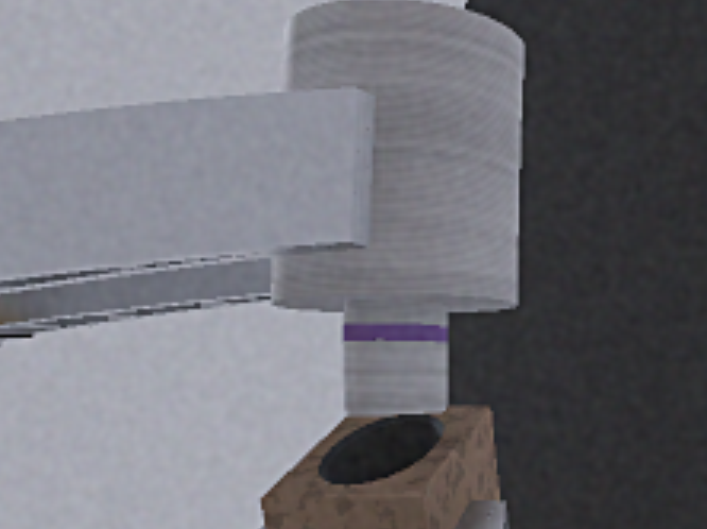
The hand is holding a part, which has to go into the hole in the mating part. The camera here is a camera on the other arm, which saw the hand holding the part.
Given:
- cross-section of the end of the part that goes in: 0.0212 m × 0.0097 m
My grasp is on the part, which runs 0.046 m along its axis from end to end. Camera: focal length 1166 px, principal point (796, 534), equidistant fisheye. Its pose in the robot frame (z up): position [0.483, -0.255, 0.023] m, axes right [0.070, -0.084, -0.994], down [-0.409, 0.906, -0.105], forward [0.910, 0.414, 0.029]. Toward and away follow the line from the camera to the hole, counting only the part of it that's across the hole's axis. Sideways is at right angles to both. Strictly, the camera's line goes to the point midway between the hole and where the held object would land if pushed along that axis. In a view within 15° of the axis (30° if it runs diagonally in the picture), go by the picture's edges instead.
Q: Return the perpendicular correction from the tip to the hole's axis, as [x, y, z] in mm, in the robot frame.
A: [0.0, 0.2, 2.6]
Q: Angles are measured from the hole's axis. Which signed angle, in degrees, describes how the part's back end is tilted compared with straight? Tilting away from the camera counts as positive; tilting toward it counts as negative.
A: +15°
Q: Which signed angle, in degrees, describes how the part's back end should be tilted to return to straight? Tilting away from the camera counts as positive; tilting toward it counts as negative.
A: -15°
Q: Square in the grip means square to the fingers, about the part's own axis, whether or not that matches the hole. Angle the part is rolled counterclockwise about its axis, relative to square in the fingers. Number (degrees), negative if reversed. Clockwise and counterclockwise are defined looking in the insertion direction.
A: 0
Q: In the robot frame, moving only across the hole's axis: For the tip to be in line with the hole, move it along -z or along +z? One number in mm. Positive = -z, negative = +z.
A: -3
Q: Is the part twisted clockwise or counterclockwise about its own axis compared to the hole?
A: clockwise
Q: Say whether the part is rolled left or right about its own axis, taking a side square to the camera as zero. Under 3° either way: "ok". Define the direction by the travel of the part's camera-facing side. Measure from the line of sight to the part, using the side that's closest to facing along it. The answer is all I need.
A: left
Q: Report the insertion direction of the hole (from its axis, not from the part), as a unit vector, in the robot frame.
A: [0.00, 1.00, -0.09]
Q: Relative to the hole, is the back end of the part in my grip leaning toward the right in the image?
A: Yes
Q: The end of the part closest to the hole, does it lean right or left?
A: It leans left.
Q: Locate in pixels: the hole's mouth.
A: (382, 446)
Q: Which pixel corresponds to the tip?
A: (397, 413)
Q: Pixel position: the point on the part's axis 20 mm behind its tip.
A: (398, 249)
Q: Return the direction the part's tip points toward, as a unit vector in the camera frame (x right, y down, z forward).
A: [-0.01, 0.99, 0.13]
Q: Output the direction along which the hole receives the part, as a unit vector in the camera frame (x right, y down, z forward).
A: [0.00, 0.91, 0.41]
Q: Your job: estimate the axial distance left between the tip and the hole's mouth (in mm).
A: 4
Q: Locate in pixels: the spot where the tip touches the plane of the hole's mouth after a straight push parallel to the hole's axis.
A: (401, 446)
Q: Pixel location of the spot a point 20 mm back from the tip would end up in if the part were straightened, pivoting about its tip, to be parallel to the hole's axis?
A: (380, 251)
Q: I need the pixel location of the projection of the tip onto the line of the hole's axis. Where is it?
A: (378, 413)
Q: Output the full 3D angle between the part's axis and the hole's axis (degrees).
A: 17
